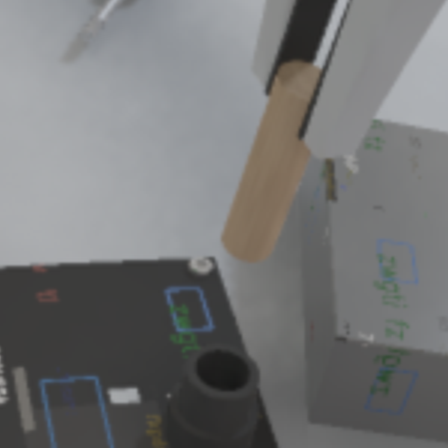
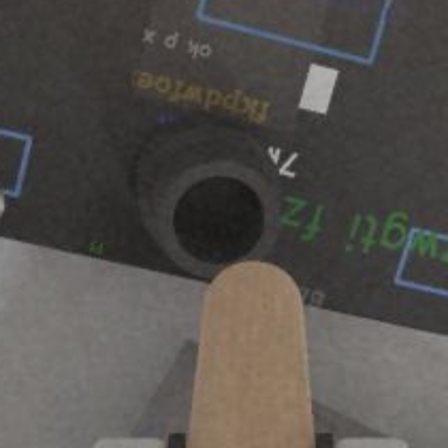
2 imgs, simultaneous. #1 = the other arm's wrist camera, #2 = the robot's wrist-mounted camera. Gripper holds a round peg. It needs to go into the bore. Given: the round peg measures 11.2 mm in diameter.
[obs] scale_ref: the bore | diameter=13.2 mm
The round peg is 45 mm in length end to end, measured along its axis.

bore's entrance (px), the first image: x=222, y=370
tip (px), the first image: x=247, y=242
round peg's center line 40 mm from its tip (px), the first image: x=299, y=101
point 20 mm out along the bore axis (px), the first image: x=237, y=309
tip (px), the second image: x=253, y=307
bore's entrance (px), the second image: x=219, y=220
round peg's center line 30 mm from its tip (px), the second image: x=251, y=428
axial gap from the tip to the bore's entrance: 40.5 mm
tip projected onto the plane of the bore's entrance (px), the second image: x=218, y=207
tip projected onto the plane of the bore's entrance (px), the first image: x=215, y=372
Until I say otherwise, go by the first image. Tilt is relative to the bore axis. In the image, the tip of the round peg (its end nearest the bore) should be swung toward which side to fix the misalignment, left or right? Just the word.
right
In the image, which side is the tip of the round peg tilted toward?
Left
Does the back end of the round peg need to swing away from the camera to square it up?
Yes
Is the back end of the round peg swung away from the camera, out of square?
No
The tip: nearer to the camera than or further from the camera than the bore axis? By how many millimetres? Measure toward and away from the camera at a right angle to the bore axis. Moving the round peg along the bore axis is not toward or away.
nearer, 1.3 mm
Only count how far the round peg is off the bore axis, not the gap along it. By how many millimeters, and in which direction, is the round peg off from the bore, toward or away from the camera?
1.3 mm toward the camera
